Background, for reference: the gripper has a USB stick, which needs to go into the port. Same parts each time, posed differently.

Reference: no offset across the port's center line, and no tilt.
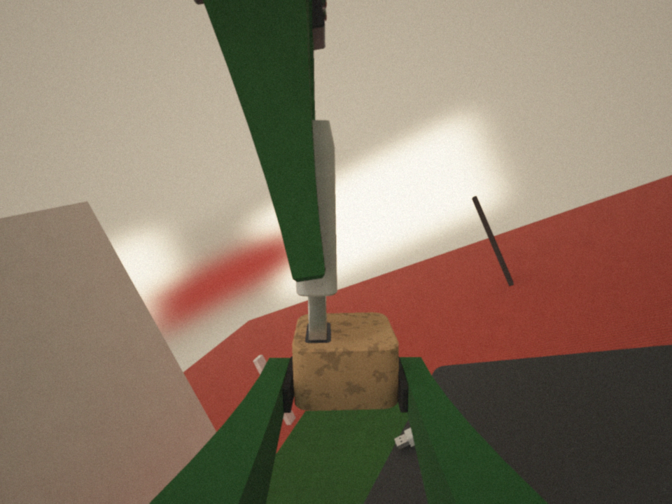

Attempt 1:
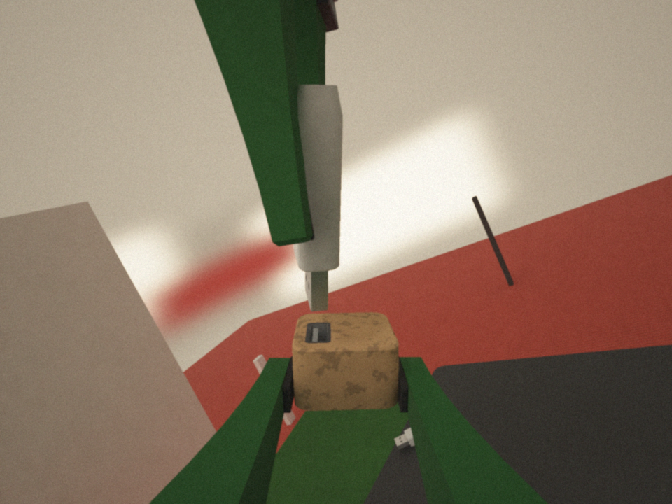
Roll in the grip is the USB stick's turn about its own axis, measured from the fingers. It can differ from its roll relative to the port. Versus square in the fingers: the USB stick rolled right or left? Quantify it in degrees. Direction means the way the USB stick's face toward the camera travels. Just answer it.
21 degrees right

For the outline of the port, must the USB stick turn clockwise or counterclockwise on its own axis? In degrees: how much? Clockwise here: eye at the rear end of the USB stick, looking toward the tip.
10 degrees clockwise

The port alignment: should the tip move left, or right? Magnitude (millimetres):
0 mm

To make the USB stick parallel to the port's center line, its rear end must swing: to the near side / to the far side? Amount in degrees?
13 degrees to the far side

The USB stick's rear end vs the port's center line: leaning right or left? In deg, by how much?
1 degree right

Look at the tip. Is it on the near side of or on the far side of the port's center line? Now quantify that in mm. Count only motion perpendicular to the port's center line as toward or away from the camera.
3 mm to the far side

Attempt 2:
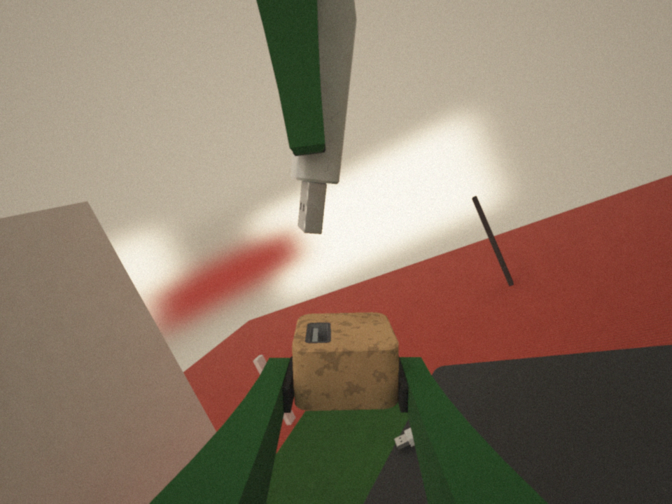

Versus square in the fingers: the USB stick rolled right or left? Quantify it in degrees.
11 degrees right

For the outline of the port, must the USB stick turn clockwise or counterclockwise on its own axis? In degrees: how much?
11 degrees clockwise

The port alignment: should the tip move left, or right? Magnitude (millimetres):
2 mm right

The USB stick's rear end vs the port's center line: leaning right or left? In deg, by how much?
7 degrees right

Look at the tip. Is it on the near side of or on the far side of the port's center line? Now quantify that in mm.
2 mm to the near side

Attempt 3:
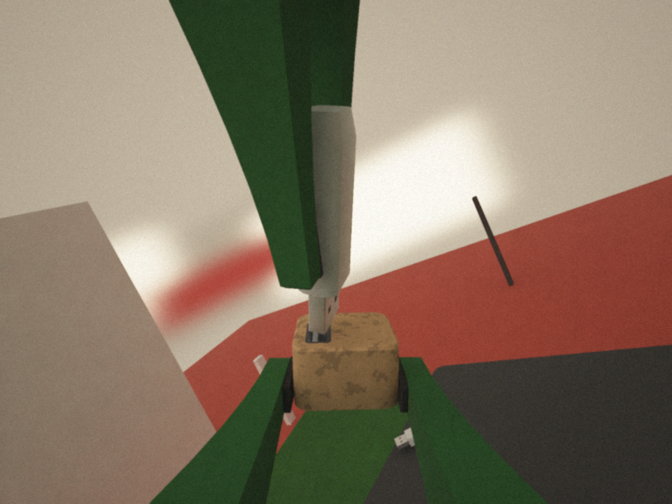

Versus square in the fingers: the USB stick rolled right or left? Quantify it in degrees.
0 degrees

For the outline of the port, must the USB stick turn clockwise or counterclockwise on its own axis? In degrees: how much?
19 degrees counterclockwise

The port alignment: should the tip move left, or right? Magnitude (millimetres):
2 mm left

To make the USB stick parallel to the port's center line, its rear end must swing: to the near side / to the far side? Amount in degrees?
16 degrees to the far side

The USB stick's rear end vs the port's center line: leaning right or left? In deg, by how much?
2 degrees right

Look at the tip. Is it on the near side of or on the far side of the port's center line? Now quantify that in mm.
1 mm to the far side

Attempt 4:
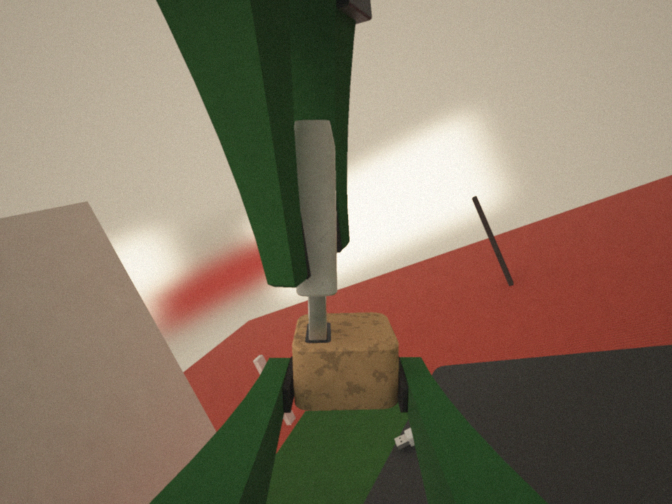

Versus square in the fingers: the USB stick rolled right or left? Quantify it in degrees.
25 degrees right

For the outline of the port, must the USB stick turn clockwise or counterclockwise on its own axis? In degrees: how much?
0 degrees

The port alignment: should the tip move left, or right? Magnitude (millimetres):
0 mm

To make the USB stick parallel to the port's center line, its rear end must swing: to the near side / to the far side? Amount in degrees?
0 degrees

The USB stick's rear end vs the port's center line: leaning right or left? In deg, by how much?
0 degrees

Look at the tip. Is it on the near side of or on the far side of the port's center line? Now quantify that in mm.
0 mm

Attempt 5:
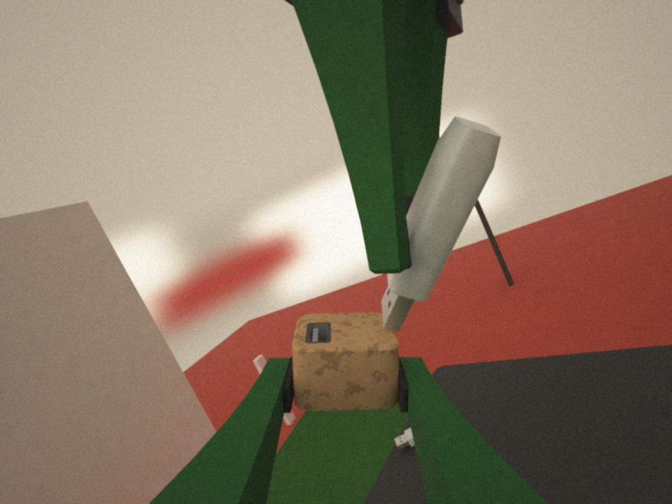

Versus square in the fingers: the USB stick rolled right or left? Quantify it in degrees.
31 degrees right

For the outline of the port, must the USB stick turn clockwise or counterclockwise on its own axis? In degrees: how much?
3 degrees counterclockwise

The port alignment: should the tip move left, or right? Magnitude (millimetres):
19 mm left

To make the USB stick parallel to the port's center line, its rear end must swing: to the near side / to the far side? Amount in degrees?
20 degrees to the far side

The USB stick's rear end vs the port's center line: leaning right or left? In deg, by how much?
18 degrees right

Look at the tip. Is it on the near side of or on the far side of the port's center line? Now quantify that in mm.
5 mm to the far side

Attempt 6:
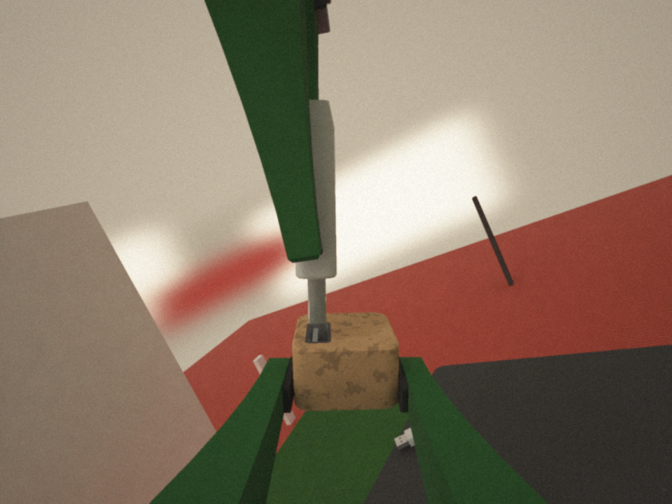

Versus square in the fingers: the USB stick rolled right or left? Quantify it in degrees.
3 degrees right

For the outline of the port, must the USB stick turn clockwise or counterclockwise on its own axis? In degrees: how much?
0 degrees

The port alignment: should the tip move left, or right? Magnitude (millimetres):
0 mm

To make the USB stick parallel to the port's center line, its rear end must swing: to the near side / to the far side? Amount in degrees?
0 degrees

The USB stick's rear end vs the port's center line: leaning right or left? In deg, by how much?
0 degrees

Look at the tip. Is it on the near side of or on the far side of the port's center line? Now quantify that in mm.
0 mm

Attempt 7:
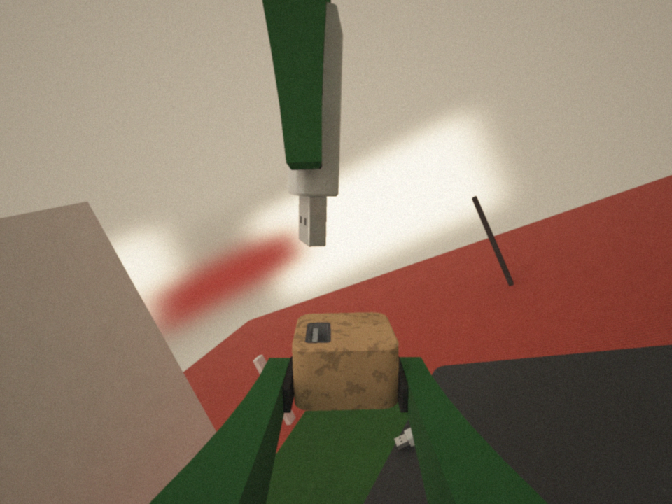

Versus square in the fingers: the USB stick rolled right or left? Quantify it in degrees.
16 degrees right

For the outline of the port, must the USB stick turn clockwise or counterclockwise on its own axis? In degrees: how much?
16 degrees clockwise

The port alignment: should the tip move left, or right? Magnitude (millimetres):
1 mm right

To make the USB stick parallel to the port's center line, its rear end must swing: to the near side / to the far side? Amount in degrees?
0 degrees

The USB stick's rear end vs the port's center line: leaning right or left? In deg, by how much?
3 degrees right

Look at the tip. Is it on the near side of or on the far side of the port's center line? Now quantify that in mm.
1 mm to the near side
